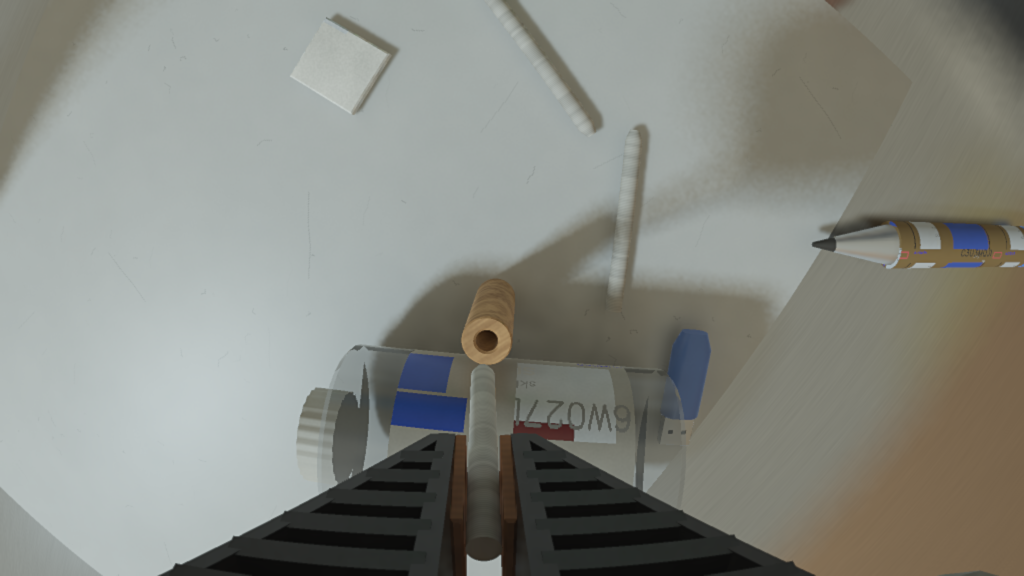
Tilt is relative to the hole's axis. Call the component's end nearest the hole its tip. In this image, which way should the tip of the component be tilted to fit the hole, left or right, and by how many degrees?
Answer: Right, 5 degrees

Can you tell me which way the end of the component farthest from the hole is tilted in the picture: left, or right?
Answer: Right

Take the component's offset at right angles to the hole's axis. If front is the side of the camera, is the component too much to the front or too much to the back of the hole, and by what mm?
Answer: Too much to the back, 4.0 mm.

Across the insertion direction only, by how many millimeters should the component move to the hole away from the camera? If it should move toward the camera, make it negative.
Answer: -4.0 mm

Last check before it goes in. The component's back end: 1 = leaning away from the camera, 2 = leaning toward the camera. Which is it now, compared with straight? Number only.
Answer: 1
